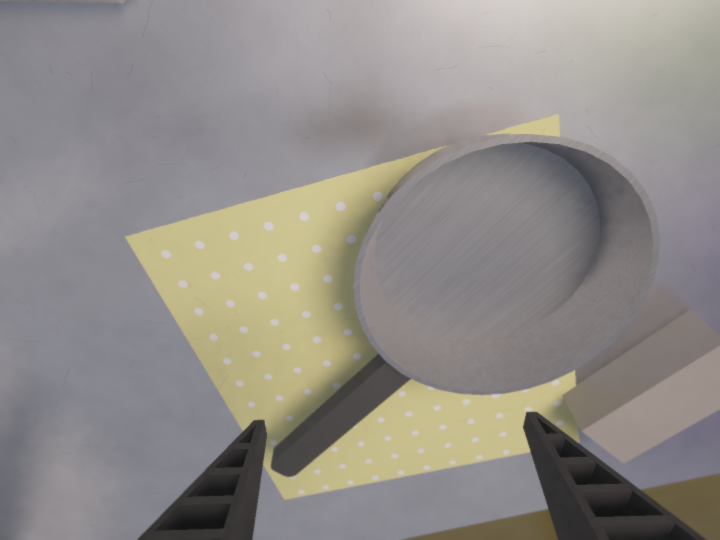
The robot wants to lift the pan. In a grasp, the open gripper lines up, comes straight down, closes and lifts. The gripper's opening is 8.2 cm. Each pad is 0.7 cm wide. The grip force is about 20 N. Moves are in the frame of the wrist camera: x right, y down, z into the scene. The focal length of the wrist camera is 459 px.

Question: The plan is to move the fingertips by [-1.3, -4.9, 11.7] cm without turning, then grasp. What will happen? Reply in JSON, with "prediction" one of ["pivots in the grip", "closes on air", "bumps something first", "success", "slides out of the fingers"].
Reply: {"prediction": "pivots in the grip"}

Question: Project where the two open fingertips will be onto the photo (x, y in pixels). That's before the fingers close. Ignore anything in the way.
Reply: [284, 271] and [427, 267]

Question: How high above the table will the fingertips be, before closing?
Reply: 3.1 cm

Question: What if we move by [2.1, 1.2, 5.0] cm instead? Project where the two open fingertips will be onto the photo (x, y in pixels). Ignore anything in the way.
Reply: [338, 414] and [530, 408]

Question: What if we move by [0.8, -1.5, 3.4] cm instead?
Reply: [303, 358] and [513, 352]

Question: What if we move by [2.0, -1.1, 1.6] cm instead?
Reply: [331, 380] and [565, 373]

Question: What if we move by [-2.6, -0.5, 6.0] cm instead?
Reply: [234, 369] and [417, 363]
